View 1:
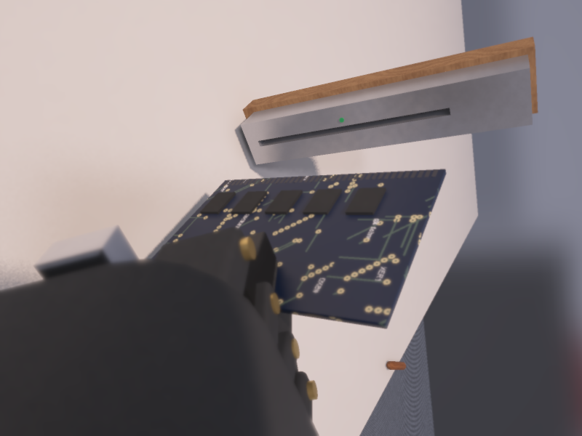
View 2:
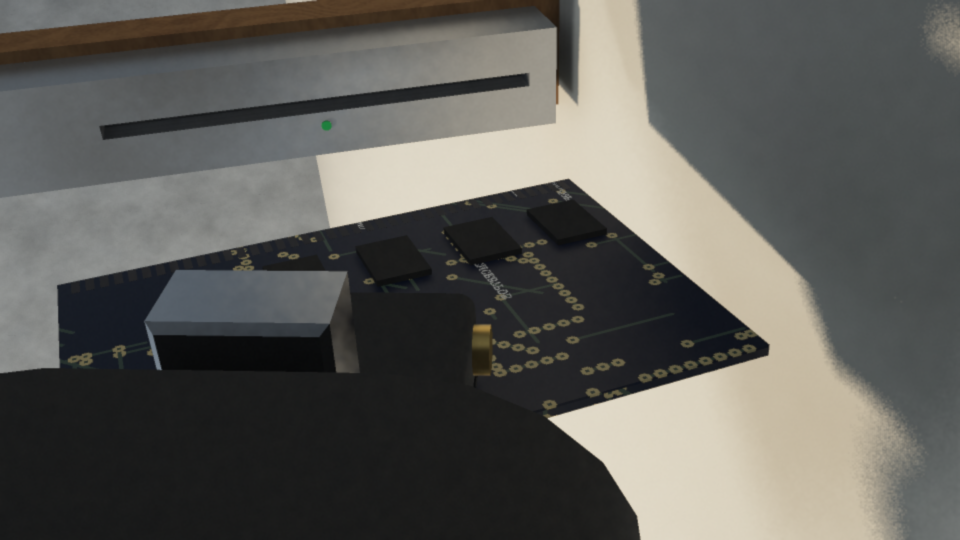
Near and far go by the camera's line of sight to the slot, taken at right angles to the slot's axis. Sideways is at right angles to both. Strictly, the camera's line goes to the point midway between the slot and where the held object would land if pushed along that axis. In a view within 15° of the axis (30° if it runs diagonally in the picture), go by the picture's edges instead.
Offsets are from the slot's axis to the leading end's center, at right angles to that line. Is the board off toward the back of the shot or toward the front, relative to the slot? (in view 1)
Toward the front
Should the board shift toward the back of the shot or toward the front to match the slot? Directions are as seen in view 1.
Toward the back
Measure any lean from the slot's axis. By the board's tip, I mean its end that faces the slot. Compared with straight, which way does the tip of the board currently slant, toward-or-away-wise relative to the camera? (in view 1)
Toward the camera
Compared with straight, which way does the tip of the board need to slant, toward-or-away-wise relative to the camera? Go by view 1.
Away from the camera
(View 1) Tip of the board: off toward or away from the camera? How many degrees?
Toward, 7°
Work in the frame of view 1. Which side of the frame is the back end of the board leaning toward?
Left
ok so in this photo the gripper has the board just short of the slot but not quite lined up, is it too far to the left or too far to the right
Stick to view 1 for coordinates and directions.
too far to the right
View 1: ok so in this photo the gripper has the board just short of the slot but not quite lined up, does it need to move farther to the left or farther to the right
farther to the left
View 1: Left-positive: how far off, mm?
-1 mm
